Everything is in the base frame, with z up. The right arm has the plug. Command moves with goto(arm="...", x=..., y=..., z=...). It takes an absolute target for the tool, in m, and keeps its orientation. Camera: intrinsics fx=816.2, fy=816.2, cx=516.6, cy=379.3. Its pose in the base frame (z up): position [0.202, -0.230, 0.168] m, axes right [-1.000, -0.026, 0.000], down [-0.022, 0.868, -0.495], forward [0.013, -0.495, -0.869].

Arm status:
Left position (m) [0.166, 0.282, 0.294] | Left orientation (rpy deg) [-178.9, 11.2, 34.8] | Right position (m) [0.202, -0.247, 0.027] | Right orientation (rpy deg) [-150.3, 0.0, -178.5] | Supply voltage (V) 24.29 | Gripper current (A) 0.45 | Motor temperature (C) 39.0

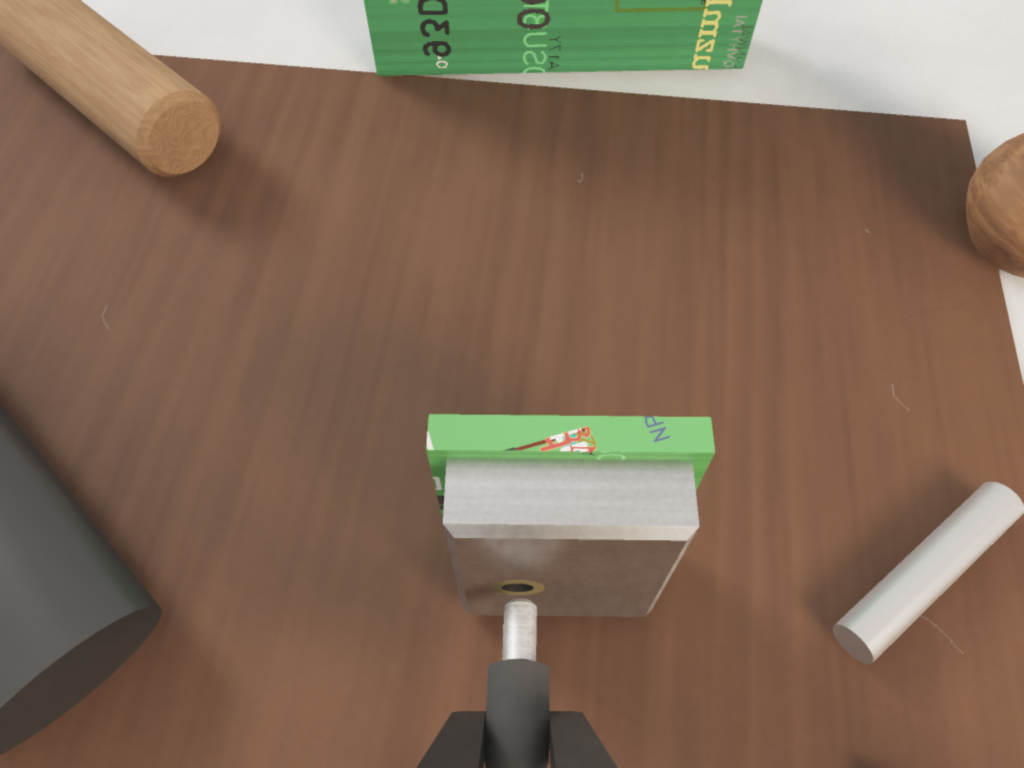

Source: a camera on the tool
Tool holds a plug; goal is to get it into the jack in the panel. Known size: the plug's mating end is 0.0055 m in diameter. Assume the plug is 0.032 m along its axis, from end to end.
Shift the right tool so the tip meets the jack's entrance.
goto(arm="right", x=0.203, y=-0.251, z=0.023)
